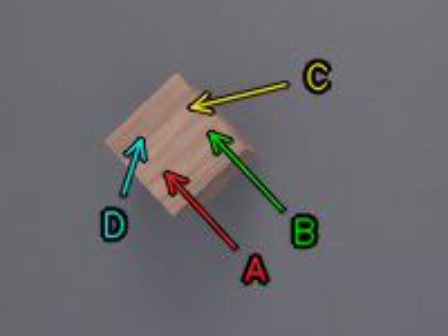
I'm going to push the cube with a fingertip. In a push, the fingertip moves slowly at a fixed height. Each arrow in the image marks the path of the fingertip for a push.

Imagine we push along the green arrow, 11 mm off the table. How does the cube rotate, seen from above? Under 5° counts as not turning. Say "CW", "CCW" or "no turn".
CCW
